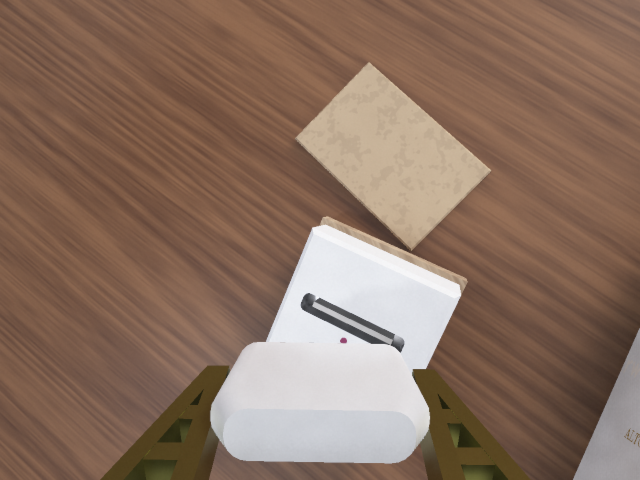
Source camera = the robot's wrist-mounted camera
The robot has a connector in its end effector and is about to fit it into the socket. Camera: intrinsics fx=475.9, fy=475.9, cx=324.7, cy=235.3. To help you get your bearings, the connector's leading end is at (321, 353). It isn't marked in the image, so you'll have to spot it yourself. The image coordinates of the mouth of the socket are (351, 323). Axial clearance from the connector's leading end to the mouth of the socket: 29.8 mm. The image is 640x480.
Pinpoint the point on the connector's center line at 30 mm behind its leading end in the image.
(320, 410)
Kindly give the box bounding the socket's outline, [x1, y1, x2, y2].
[301, 293, 404, 354]
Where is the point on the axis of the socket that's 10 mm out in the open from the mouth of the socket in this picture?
(344, 333)
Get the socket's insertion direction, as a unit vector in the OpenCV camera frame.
[0.24, -0.08, 0.97]
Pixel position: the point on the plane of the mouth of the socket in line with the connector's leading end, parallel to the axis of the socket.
(347, 320)
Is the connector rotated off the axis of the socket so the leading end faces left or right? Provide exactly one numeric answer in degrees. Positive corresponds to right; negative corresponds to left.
-14
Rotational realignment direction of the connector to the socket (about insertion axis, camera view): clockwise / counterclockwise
clockwise
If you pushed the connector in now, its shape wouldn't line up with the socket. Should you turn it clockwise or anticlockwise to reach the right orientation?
Turn it clockwise.
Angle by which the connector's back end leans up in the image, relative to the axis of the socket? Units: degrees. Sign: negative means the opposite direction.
+1
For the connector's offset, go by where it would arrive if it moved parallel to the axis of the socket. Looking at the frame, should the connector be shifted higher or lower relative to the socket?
Lower
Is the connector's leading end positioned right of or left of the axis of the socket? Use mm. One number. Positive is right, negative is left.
-1
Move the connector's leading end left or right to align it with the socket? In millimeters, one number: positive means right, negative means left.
+1
